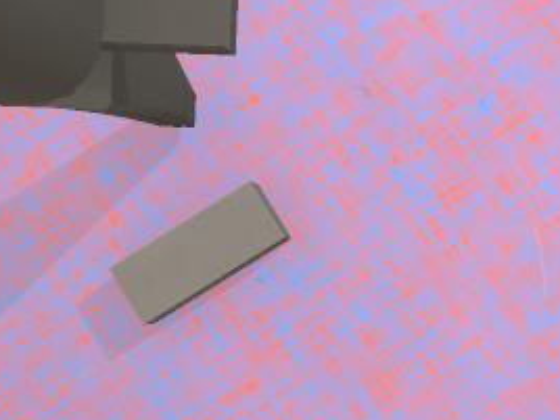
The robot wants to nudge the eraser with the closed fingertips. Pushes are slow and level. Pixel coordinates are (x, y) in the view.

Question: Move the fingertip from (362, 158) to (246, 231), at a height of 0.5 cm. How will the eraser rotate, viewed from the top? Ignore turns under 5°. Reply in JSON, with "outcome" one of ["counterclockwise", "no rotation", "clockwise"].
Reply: {"outcome": "no rotation"}
